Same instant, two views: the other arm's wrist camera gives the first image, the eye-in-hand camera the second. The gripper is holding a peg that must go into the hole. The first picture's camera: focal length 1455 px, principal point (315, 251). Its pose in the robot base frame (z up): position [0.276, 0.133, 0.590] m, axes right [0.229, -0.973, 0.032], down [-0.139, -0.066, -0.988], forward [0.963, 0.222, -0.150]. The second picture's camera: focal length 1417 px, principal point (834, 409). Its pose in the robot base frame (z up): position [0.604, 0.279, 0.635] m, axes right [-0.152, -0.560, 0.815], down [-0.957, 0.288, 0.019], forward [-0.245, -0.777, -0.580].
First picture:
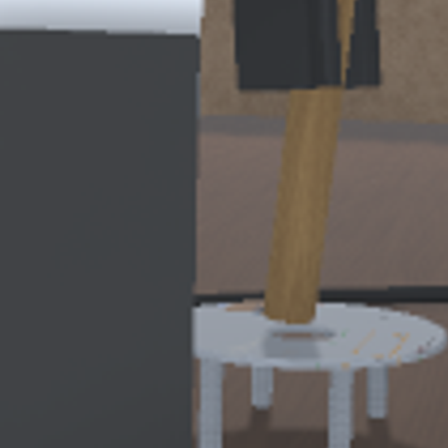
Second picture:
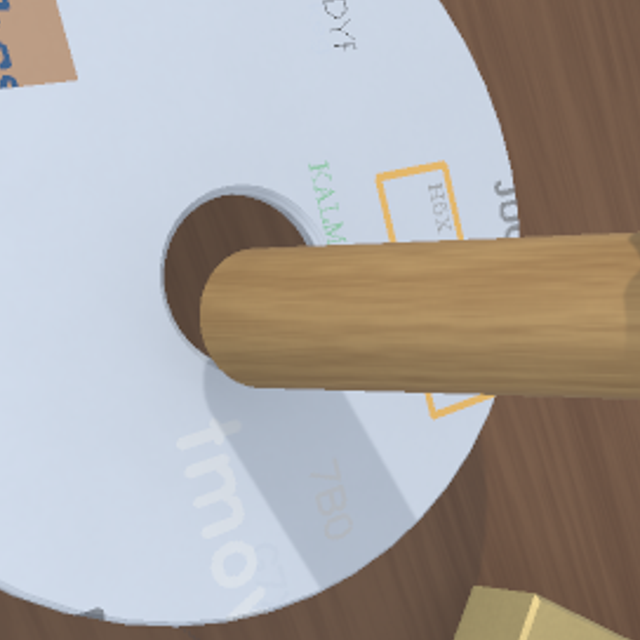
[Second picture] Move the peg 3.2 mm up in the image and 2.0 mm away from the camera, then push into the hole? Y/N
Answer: No. Tilt the peg's rear end 6.2° toward the camera, pivoting on its tip. Then make that move, and push it straight in.
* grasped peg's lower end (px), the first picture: (288, 316)
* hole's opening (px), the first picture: (302, 332)
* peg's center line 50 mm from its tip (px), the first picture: (315, 96)
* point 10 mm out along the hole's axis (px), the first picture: (303, 289)
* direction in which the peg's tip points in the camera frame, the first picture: [-0.12, 0.97, 0.21]
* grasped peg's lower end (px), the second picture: (260, 318)
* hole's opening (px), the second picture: (252, 281)
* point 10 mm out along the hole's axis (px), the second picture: (322, 277)
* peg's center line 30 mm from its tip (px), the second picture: (534, 316)
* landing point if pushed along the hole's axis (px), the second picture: (234, 319)
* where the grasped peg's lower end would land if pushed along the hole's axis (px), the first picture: (288, 333)
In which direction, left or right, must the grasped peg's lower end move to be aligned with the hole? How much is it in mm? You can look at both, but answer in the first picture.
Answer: right, 3.2 mm
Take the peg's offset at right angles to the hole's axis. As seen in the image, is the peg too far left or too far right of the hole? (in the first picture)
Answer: Too far left
